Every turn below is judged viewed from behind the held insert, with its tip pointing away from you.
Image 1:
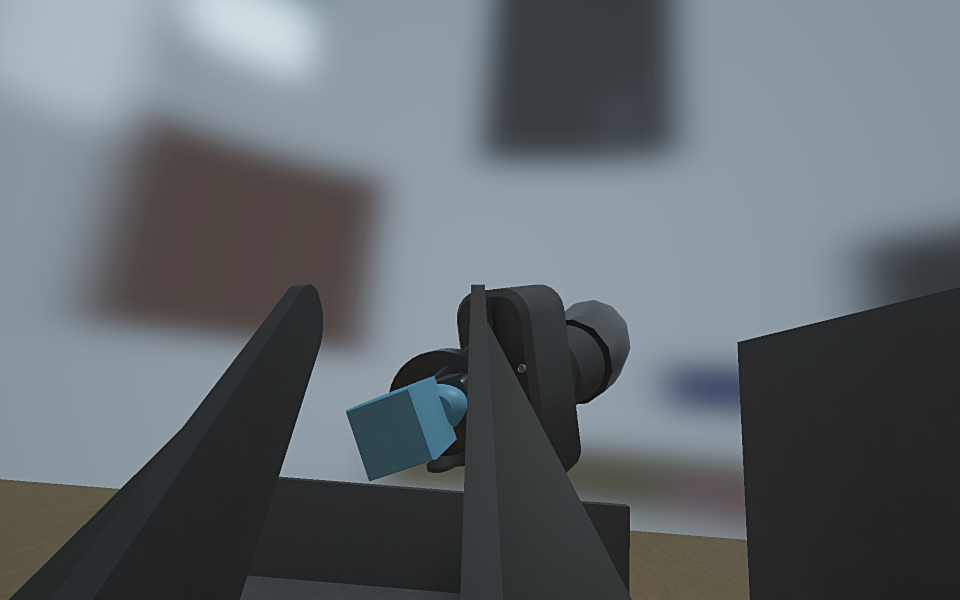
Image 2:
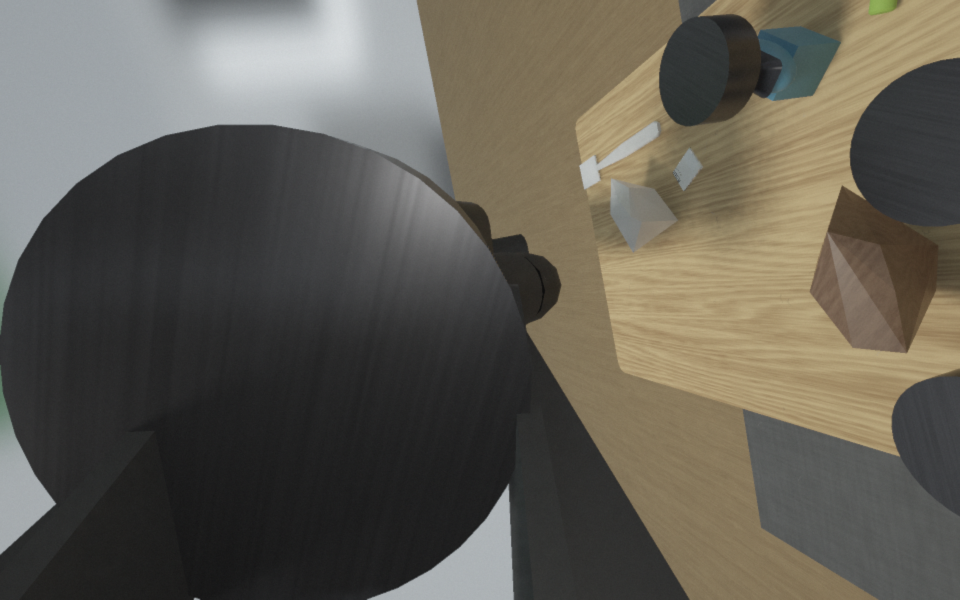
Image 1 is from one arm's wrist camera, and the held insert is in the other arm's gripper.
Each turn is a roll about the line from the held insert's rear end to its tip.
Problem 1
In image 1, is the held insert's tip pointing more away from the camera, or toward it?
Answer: Toward
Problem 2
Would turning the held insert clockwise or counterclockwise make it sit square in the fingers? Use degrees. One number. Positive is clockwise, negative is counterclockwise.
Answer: -15
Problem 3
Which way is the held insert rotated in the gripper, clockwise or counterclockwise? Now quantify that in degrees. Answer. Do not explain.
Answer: Clockwise, 15°
